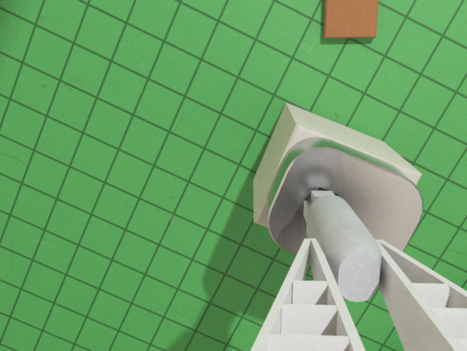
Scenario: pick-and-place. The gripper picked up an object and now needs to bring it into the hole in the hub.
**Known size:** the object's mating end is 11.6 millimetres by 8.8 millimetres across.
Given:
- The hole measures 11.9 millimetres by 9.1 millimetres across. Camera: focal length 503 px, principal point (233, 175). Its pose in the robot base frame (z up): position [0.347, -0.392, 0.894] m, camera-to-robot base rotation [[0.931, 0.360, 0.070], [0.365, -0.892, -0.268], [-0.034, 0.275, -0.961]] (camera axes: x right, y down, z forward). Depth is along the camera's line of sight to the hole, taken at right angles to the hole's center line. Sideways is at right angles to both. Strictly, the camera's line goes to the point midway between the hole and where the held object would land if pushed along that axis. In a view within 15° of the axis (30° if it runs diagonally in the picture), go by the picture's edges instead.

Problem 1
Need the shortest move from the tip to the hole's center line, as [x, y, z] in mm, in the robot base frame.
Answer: [0.5, 0.0, 0.0]
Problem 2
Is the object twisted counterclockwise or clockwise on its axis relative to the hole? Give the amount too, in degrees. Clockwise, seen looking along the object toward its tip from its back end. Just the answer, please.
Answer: Counterclockwise, 21.0°
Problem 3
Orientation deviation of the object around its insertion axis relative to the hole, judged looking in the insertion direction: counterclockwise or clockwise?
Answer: counterclockwise
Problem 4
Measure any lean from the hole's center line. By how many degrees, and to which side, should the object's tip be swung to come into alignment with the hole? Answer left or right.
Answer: 2.3 degrees, right
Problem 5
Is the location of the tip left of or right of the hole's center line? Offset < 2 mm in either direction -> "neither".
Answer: neither
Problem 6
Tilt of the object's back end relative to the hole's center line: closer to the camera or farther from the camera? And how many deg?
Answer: Closer, 3.0°
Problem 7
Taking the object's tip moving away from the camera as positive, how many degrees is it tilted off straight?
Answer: 3.0°
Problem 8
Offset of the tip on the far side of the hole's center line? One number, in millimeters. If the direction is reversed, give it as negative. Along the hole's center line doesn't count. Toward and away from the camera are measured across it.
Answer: -0.4
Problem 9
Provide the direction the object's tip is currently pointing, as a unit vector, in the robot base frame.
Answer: [0.01, -0.06, -1.00]
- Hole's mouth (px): (321, 206)
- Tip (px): (320, 207)
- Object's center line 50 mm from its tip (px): (354, 269)
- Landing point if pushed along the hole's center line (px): (319, 206)
